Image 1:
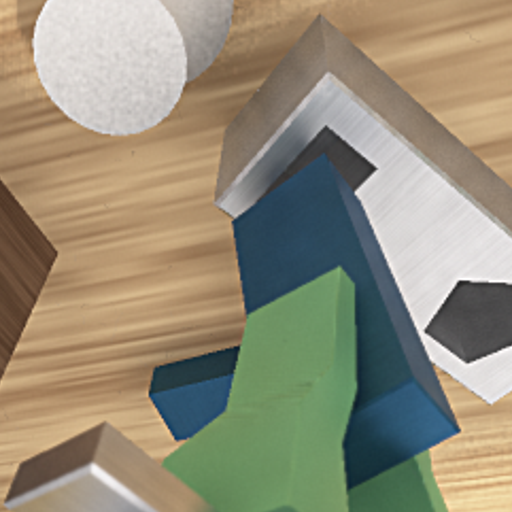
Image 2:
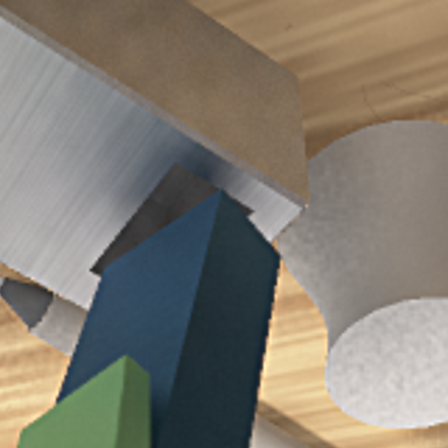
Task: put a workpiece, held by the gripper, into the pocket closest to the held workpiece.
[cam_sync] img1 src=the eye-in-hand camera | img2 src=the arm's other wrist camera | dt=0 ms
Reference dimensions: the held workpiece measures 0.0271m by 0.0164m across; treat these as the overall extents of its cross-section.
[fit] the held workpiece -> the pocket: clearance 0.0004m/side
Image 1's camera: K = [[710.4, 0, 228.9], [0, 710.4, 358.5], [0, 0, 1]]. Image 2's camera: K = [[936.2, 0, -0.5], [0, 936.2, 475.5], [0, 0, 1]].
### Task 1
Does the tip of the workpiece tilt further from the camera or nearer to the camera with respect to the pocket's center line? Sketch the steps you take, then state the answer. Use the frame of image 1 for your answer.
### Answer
If it were straight, the workpiece would be seen about 28° from end-on
It's seen about 31° from end-on
Its rear end leans 31 - 28 = 3° further from the camera, so its tip points nearer to the camera
Answer: Nearer

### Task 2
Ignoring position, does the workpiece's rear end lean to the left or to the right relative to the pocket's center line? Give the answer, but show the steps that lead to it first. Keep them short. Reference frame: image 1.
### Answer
Tip at (295,210)
50 mm back along its center line: (333,340)
If it were straight, that would be at (300,337)
The difference has a component of 33.6 px to the right
At about 5.3 px/mm, that's 33.6 / 5.3 = 6.3 mm
Its rear end leans asin(6.3 / 50) = 7° that way, so its tip points to the left
Answer: Right

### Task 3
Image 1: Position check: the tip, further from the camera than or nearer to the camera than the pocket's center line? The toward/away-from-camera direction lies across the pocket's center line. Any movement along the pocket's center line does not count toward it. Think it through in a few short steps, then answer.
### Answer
Image 1: tip at (295,210), pocket at (312,188)
Image 2: tip at (189,260), pocket at (167,241)
Let g be the gap along the axis, d the offset away from image 1's camera, and s the offset to the right in image 1
s ≈ -4.4 mm
In image 1 it looks 4.8 mm out along the axis: 0.45 g + 0.89 d + 0.02 s = 4.8
In image 2 it looks 3.1 mm out along the axis: 0.56 g - 0.81 d + 0.17 s = 3.1
Solving: g = 8.6 mm, d = 1.2 mm
Answer: Further

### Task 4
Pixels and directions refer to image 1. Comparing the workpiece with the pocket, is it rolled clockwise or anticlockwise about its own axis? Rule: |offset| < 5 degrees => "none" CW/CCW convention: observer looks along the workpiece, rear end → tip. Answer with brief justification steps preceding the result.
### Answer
Across its tip, its midline runs from (253,240) to (341,178)
Matched to the pocket, that would run from (261,247) to (332,169)
So it's rolled about 14° clockwise
Answer: Clockwise

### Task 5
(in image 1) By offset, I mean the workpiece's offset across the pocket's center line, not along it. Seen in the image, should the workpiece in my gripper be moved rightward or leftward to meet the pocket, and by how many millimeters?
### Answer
Rightward, 4.4 mm

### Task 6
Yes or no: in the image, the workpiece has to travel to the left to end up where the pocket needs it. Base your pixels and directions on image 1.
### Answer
No

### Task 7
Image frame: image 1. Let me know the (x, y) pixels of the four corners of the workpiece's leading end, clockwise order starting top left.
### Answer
(234,219), (323,154), (357,200), (271,260)

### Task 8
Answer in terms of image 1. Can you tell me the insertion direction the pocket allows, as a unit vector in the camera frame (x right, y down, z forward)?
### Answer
[0.06, -0.64, 0.76]

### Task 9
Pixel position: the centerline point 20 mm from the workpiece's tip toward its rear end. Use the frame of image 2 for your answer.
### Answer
(171,330)

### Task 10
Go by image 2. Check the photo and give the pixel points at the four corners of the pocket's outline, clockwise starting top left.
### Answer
(175,161), (254,210), (161,311), (88,270)

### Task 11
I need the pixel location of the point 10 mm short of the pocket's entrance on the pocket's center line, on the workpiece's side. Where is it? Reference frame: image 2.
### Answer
(165,274)

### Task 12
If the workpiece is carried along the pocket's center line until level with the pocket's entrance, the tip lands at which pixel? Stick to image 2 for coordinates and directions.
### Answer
(191,233)

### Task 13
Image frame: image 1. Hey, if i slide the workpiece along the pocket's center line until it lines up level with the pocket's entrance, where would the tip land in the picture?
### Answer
(295,194)

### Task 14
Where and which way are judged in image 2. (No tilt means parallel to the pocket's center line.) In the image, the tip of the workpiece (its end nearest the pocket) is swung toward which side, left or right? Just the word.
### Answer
right

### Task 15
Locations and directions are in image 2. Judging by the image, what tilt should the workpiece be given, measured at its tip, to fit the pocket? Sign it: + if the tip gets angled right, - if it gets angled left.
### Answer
-8°
